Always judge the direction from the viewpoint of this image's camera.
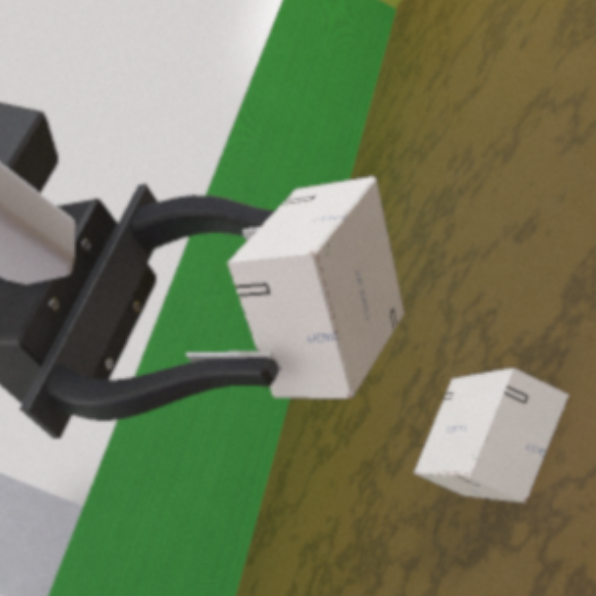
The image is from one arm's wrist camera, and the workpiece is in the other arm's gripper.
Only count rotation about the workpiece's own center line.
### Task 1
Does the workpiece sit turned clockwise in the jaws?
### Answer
Yes
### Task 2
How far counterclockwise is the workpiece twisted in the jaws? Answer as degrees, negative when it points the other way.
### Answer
-18.9
